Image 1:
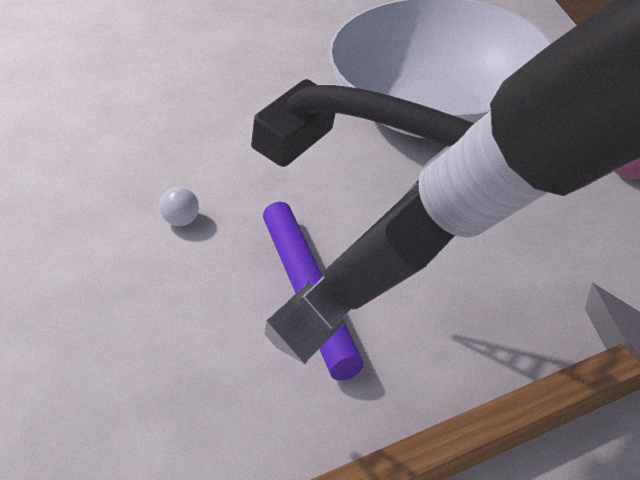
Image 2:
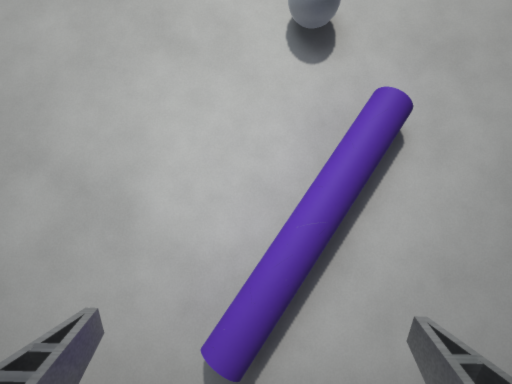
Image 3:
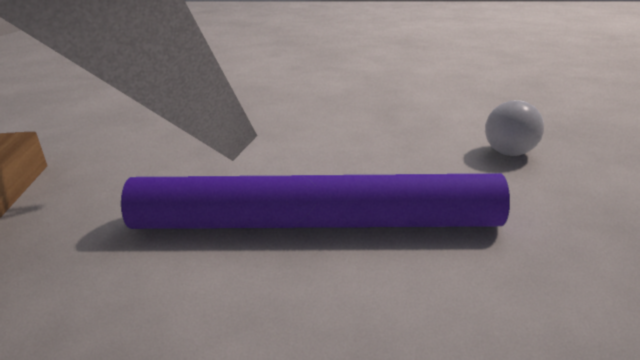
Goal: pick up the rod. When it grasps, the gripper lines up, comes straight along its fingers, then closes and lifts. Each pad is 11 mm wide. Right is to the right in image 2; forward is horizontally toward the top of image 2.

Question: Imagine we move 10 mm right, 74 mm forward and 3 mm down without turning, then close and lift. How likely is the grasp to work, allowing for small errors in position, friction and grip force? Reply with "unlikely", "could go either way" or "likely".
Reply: unlikely
